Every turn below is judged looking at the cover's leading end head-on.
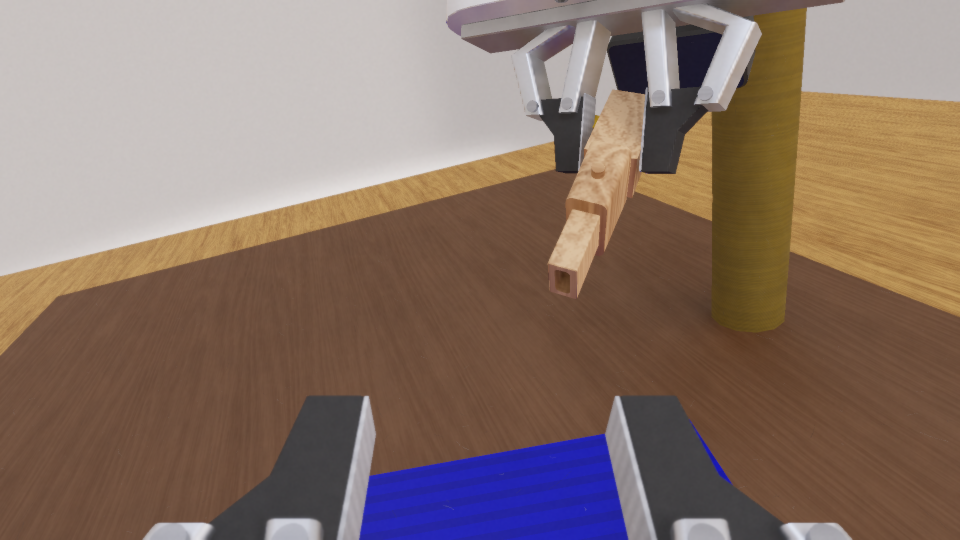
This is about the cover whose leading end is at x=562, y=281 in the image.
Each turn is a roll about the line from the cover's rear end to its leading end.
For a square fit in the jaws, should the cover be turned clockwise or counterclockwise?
Counterclockwise

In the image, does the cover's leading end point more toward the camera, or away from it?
Toward

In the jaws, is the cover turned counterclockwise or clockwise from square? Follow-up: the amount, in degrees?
Clockwise, 16.2°
